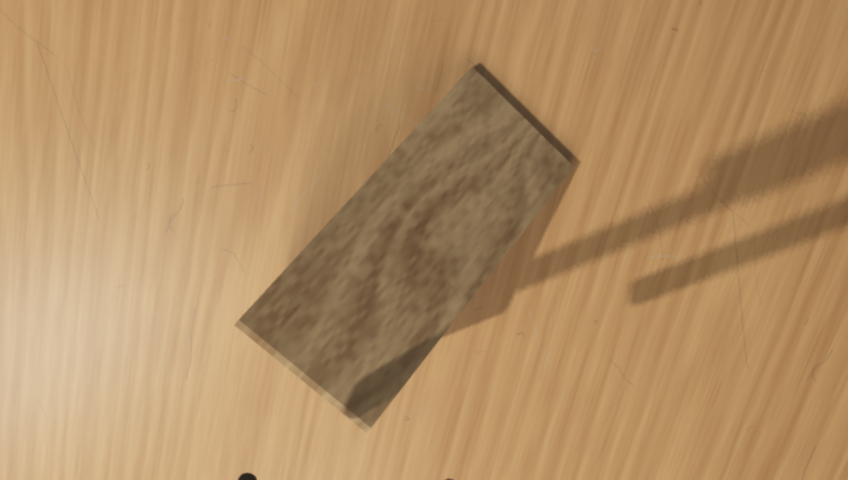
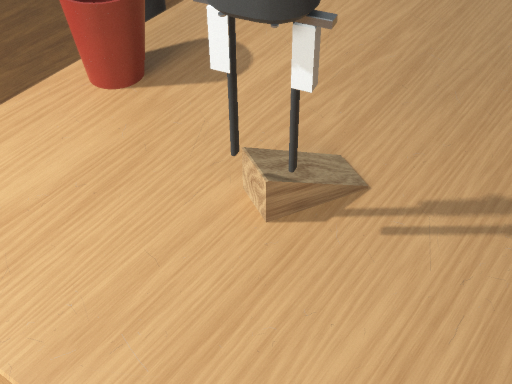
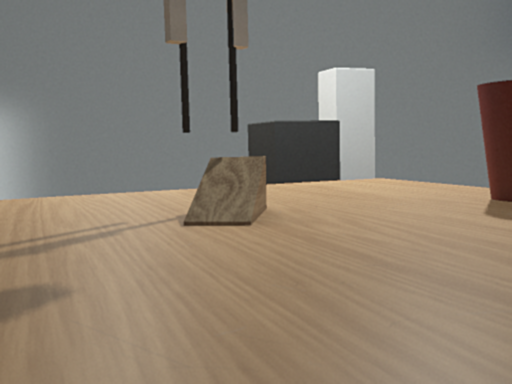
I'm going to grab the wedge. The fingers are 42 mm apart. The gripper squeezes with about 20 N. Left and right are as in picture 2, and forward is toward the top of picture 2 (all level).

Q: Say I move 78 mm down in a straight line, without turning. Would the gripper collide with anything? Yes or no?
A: Yes
